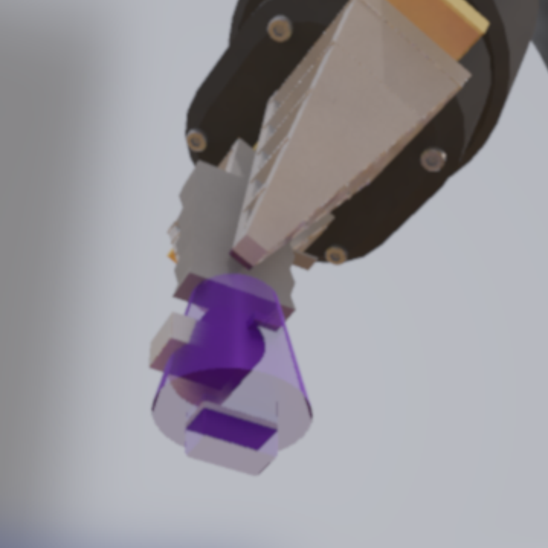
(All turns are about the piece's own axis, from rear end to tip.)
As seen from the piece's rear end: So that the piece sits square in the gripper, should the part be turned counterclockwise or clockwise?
counterclockwise
